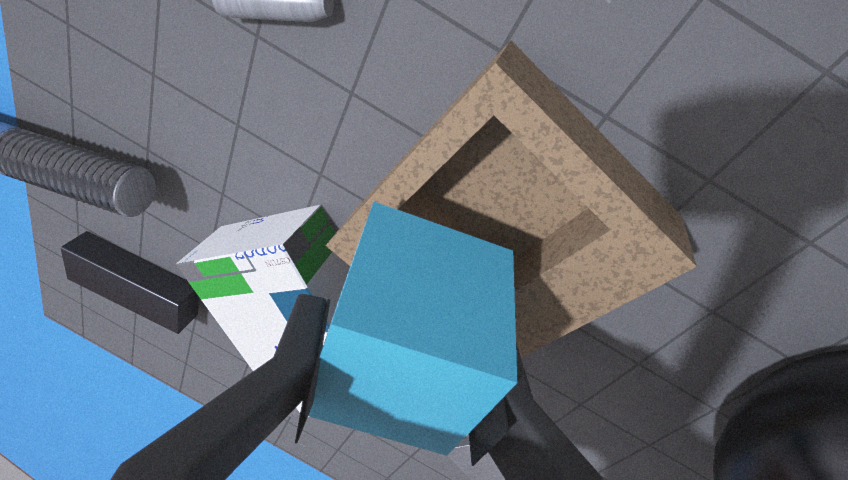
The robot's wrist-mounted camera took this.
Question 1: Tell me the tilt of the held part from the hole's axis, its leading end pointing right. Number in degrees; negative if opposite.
-11
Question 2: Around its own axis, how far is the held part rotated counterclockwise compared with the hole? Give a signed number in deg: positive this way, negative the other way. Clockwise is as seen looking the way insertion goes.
19
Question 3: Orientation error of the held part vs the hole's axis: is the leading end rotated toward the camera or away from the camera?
toward
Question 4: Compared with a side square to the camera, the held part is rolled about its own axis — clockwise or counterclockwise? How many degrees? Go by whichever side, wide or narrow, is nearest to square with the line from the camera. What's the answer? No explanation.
12° clockwise
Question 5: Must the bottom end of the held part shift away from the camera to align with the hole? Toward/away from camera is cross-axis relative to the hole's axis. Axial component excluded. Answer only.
no
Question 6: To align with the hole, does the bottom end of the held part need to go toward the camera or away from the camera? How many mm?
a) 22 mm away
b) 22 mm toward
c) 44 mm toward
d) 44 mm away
b
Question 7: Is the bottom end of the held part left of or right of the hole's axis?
left
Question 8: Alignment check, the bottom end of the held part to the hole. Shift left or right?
right
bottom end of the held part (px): (420, 274)
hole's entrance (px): (494, 221)
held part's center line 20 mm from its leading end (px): (410, 329)
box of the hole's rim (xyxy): [393, 114, 610, 303]
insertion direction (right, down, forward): [0.29, -0.55, 0.79]
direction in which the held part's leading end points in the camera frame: [0.12, -0.65, 0.75]
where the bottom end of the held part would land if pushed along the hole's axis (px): (427, 260)
